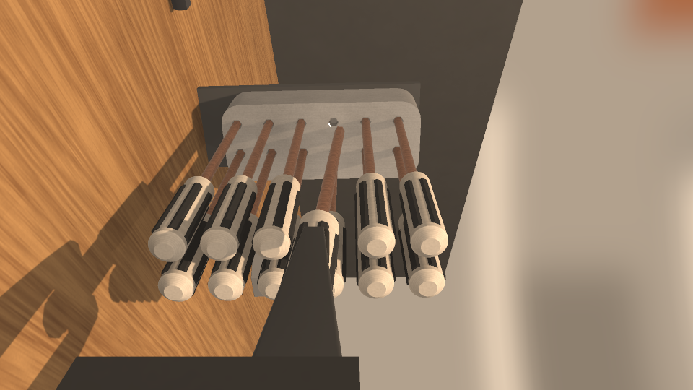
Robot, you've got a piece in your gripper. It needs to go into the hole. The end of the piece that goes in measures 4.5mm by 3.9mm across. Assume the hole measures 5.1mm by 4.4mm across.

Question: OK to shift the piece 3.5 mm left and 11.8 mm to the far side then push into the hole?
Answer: Not yet. Tilt the piece's back end 3 deg right, pivoting on its tip. Then make that move, and guide it straight in.
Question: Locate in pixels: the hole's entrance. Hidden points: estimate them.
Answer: (333, 122)
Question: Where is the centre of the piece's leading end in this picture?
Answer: (339, 130)
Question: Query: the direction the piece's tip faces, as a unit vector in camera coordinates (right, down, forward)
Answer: [0.07, -0.48, 0.88]
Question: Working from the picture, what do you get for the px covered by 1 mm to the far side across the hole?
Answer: 1.8
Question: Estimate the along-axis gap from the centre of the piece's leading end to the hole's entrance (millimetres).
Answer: 43.8 mm
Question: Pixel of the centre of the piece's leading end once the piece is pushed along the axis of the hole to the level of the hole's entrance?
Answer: (341, 101)
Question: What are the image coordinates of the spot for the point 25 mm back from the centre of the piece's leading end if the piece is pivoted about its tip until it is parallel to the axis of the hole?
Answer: (338, 151)
